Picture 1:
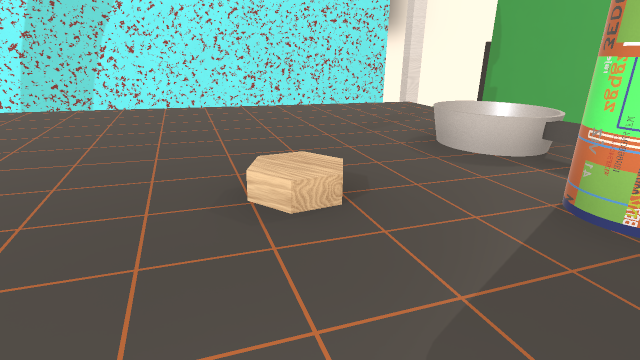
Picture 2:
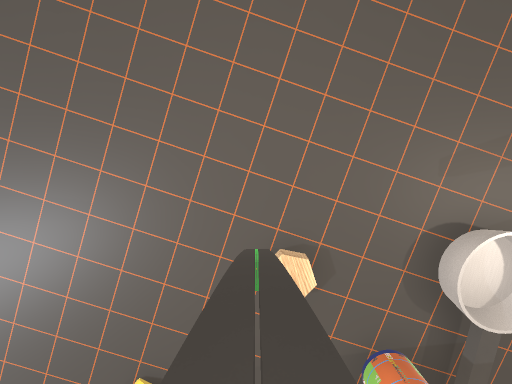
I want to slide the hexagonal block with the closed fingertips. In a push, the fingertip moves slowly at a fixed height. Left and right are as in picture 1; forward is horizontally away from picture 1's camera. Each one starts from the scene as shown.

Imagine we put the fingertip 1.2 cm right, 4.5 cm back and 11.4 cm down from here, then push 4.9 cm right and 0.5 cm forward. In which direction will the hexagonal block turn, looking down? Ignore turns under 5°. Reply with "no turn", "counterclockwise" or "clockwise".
counterclockwise

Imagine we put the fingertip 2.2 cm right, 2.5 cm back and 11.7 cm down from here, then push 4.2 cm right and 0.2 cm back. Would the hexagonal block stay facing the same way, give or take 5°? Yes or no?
Yes

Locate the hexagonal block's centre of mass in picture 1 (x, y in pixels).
(297, 178)

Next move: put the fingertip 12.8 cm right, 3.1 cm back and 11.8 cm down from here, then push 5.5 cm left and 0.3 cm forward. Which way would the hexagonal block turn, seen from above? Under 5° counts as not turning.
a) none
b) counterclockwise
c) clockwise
a
